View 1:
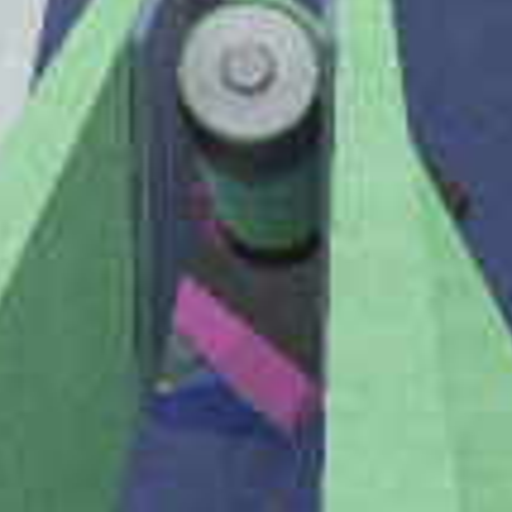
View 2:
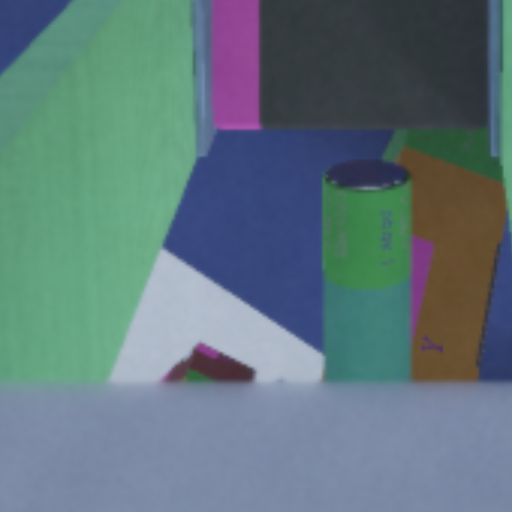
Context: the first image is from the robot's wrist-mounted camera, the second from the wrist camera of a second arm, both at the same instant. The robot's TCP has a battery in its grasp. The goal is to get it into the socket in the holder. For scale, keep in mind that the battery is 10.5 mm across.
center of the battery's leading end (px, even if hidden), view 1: [271, 191]
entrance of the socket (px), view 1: [276, 212]
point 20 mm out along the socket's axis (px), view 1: [267, 169]
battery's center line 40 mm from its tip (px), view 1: [251, 84]
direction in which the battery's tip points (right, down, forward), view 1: [0.05, 0.32, 0.95]
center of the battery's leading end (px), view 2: [366, 173]
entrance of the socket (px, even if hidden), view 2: [368, 73]
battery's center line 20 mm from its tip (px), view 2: [367, 336]
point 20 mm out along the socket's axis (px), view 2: [368, 238]
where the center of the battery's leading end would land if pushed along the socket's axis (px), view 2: [366, 72]
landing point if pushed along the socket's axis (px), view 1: [276, 215]
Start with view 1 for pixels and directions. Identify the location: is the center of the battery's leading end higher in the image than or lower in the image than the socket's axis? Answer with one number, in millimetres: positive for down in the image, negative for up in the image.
0
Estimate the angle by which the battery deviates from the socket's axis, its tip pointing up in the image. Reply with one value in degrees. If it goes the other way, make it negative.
0.2
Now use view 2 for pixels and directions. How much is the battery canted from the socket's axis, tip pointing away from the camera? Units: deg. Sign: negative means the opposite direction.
-0.2
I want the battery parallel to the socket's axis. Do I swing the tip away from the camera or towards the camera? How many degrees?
away, 0.2°
